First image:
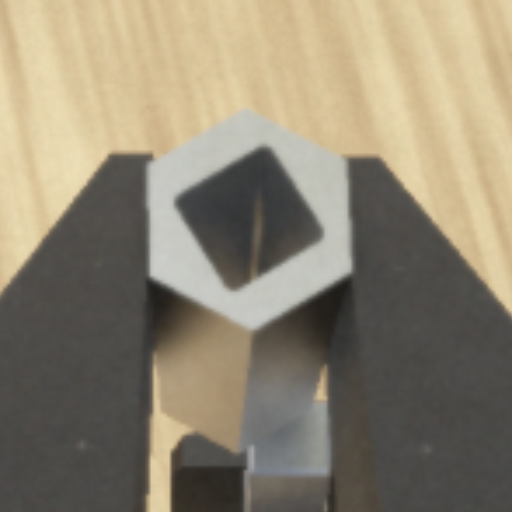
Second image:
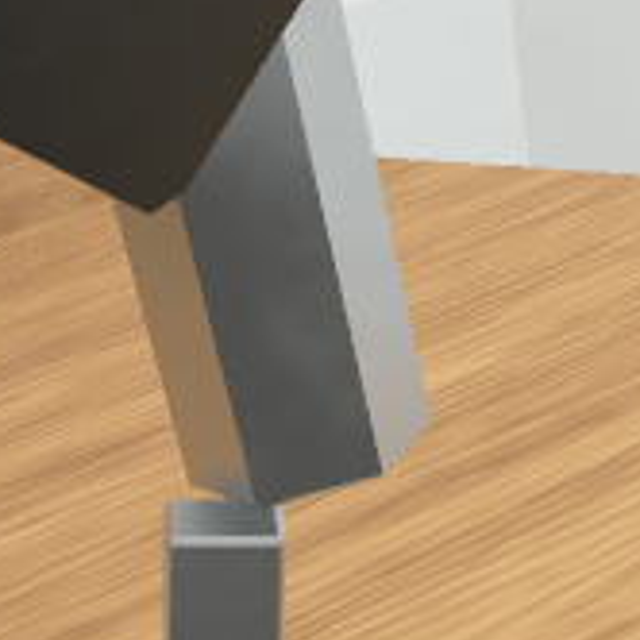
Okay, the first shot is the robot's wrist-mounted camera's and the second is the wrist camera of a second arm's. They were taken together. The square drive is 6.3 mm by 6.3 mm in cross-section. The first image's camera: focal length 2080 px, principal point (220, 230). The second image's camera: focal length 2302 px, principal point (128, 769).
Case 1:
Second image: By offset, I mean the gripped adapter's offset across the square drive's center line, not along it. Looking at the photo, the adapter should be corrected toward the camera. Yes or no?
Yes

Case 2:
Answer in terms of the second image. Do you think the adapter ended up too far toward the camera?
No

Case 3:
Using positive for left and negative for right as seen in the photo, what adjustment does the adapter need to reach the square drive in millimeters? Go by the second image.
+4.6 mm

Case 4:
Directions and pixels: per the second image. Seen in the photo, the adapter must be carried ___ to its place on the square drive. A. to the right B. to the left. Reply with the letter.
B

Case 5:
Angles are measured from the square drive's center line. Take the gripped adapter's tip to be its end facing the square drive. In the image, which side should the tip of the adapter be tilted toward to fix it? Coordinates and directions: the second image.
Left

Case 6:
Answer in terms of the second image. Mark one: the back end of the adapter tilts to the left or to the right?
left

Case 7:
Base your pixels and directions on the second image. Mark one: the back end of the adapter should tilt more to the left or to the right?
right

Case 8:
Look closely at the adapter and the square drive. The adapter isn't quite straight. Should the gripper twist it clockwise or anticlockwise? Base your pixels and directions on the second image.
clockwise
